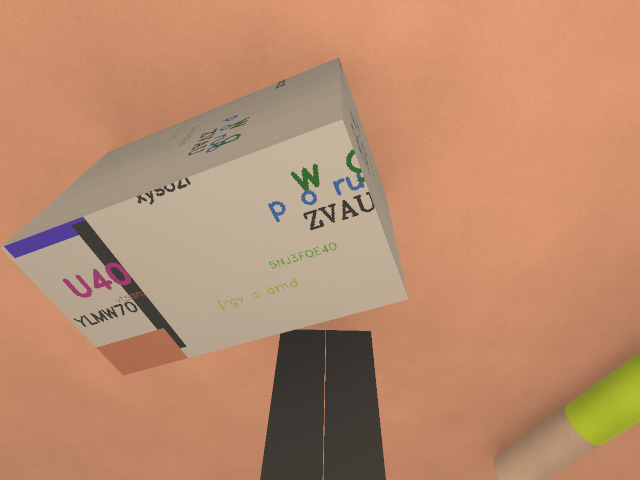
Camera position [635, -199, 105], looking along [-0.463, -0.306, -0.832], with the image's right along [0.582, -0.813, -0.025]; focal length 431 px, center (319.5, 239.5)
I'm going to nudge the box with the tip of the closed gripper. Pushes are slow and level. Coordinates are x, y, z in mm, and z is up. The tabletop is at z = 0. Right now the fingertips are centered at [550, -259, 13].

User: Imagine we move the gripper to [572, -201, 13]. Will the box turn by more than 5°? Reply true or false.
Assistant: true

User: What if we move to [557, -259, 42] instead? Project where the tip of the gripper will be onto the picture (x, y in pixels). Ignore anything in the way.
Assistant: [338, 430]

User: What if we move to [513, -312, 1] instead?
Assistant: [377, 434]

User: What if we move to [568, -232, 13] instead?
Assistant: [283, 277]

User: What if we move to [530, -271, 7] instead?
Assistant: [319, 386]
